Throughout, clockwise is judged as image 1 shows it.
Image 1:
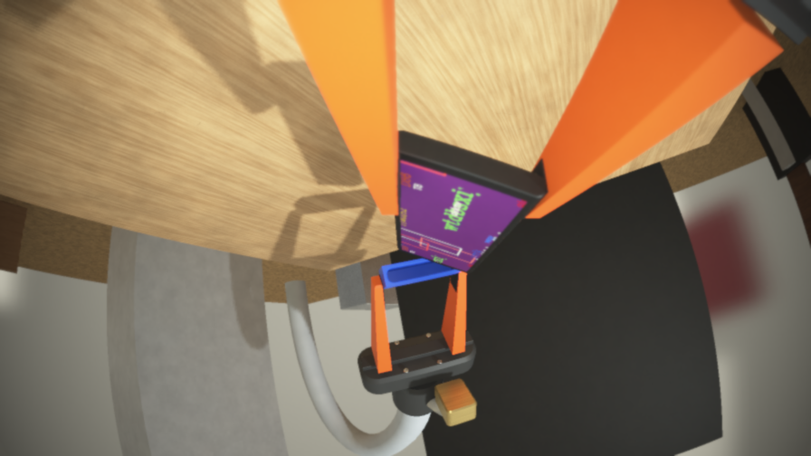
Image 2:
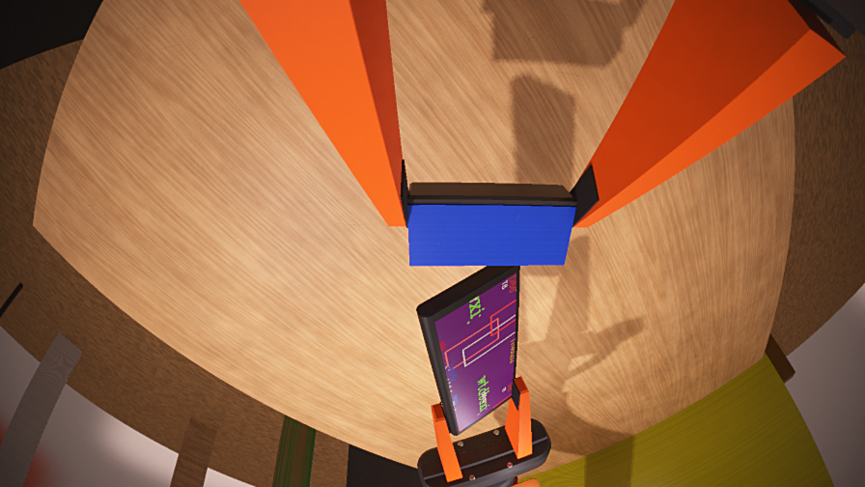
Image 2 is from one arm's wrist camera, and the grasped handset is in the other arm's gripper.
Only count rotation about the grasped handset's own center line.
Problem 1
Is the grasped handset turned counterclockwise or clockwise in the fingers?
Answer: Clockwise

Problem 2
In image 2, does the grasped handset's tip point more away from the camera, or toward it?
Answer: Toward

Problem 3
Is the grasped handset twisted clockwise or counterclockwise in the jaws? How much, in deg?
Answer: 19 deg clockwise
